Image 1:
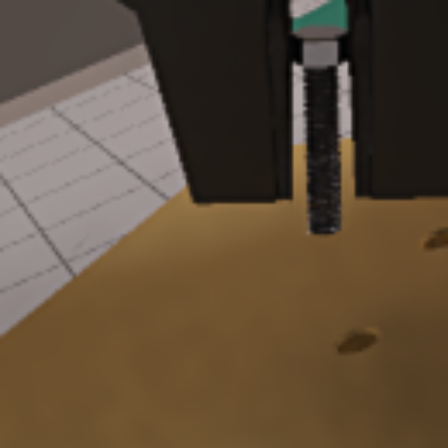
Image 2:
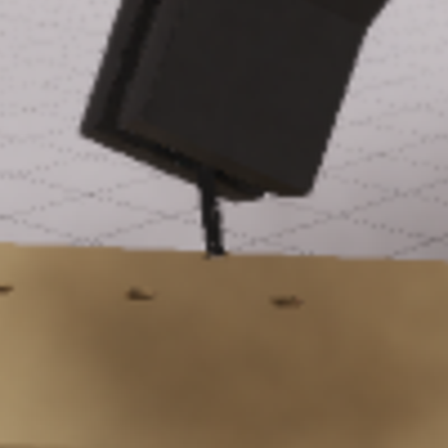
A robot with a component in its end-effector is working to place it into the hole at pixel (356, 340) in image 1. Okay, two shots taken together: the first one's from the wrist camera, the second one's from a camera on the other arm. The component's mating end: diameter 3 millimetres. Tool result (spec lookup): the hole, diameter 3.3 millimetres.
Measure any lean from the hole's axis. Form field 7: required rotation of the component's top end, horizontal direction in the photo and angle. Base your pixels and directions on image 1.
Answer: Left, 16.6°
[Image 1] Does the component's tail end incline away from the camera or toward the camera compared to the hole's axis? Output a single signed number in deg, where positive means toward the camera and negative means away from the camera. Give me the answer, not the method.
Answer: +1.4
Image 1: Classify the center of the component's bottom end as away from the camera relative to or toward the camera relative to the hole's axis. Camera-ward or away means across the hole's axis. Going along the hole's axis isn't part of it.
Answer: Away
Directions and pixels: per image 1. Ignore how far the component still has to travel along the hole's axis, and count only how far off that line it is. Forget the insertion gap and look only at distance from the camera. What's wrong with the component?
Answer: Too far from the camera.
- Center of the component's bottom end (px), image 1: (324, 229)
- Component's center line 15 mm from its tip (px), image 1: (320, 54)
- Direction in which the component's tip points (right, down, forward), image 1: [0.06, 0.96, 0.27]
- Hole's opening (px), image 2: (286, 301)
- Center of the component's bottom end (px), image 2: (216, 257)
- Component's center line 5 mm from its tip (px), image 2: (210, 211)
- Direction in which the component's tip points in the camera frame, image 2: [0.12, 0.97, -0.22]
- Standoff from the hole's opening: 0.0062 m
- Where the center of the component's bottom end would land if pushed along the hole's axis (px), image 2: (216, 313)
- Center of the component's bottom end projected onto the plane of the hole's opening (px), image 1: (346, 293)
